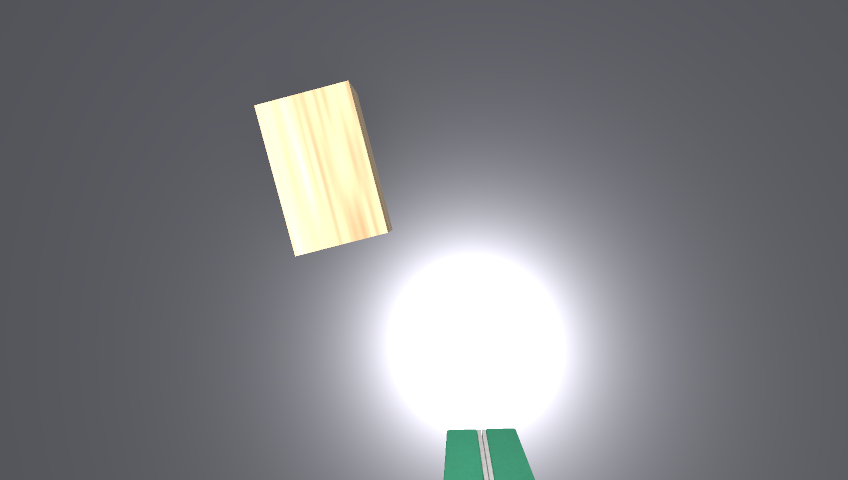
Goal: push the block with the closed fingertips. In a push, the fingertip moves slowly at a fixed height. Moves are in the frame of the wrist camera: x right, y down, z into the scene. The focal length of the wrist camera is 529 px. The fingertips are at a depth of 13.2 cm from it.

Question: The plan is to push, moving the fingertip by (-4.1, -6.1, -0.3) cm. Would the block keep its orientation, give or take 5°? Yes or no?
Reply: No

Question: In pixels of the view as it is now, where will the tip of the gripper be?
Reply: (312, 216)

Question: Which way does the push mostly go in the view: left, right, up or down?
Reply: up
